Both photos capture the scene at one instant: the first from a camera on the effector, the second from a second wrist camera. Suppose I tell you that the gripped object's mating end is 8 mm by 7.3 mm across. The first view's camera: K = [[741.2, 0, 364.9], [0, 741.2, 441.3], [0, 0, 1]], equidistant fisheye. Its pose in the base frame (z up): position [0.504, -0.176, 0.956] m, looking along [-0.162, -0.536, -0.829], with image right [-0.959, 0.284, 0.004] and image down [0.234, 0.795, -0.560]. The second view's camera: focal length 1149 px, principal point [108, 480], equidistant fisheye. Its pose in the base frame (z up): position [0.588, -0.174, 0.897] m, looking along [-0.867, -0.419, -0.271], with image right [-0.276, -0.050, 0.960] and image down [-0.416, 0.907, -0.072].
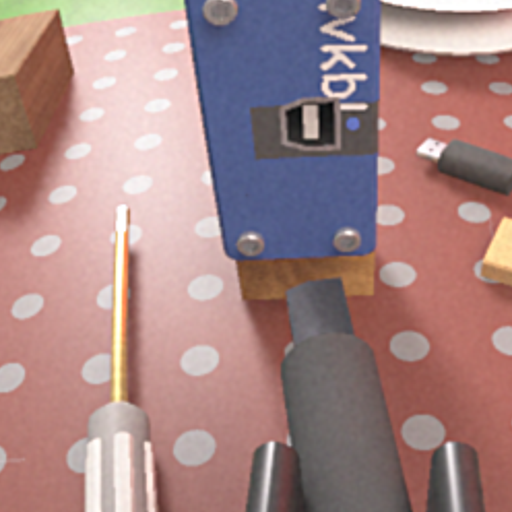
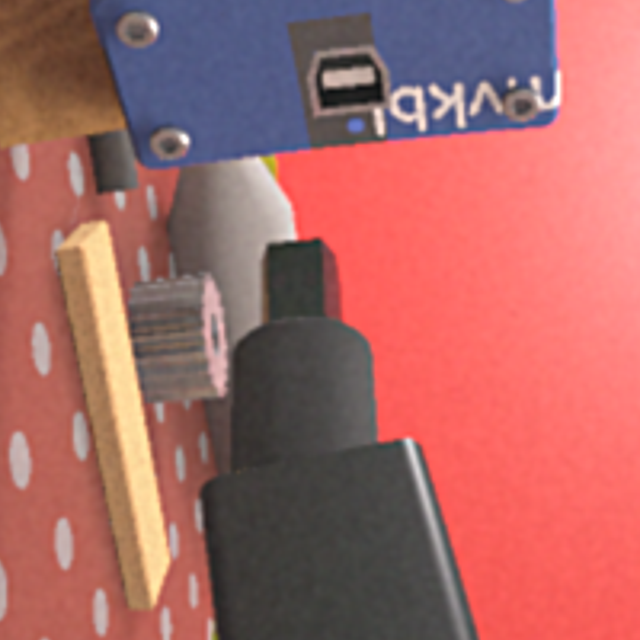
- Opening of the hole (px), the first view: [310, 124]
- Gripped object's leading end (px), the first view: [314, 301]
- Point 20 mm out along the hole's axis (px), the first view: [309, 198]
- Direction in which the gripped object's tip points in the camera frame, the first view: [-0.18, -0.81, 0.56]
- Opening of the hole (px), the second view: [348, 80]
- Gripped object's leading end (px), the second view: [299, 261]
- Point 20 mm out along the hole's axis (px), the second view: [356, 172]
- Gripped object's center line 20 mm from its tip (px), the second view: [304, 419]
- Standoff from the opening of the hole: 33.9 mm
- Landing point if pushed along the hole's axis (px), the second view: [297, 89]
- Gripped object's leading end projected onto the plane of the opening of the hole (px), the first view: [315, 158]

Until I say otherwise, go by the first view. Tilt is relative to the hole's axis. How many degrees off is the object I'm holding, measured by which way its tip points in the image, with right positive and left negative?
-8°

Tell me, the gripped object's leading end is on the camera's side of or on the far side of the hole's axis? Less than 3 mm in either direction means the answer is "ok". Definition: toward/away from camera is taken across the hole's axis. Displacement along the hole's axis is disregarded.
Far side

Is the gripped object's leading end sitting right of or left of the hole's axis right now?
Right

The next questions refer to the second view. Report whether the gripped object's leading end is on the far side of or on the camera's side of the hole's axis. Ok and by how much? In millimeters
Far side, 1.1 mm

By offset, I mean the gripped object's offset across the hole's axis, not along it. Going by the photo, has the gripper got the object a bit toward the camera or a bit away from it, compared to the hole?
A bit away from the camera, 1.1 mm.

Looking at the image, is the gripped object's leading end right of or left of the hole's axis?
Left

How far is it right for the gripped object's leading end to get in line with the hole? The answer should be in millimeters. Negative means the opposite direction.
6.6

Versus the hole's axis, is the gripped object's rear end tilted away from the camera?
Yes

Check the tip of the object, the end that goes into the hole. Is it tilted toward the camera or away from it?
Toward the camera
